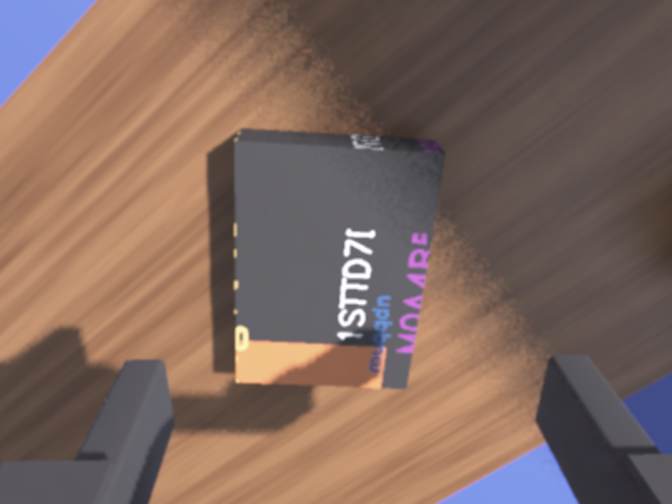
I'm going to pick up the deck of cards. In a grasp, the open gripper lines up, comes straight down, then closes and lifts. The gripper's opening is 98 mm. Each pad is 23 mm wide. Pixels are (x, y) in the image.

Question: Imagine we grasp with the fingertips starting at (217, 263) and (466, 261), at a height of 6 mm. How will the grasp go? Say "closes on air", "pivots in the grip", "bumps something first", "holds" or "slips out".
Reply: holds
